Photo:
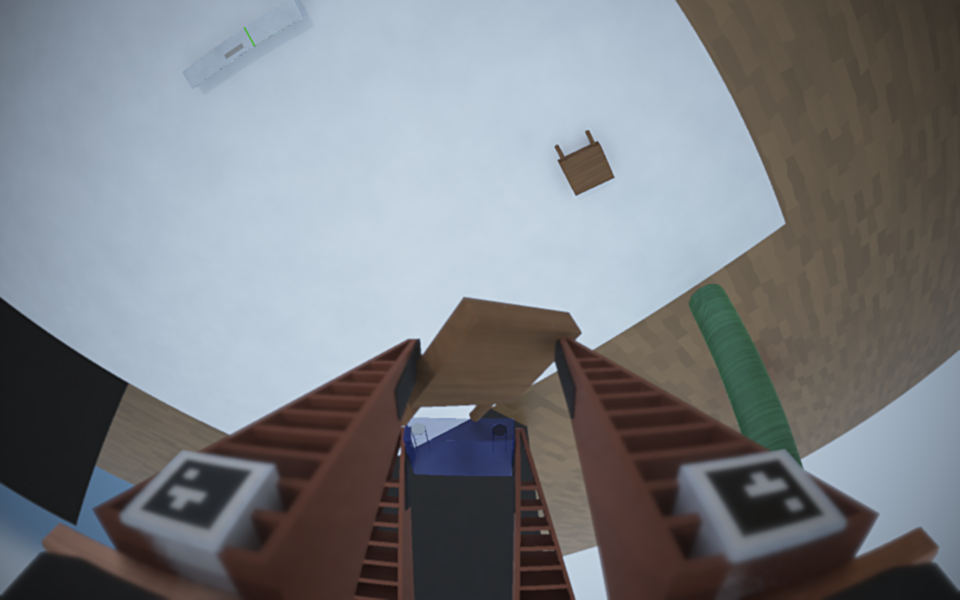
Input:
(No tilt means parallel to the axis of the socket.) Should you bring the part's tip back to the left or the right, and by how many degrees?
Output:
The right, 32°
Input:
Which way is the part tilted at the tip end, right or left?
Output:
Left
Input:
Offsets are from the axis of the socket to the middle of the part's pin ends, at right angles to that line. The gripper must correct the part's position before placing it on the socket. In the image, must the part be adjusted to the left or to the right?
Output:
To the right
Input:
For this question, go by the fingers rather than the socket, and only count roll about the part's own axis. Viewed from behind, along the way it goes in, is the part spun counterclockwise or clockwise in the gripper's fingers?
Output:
counterclockwise
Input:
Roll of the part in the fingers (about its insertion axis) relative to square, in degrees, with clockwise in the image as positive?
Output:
-27°
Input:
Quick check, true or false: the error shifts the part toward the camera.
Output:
True
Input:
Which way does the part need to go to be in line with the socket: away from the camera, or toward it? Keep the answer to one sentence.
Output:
It needs to go away from the camera.
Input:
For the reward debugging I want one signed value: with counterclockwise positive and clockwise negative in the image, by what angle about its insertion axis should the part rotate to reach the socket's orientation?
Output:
-26°
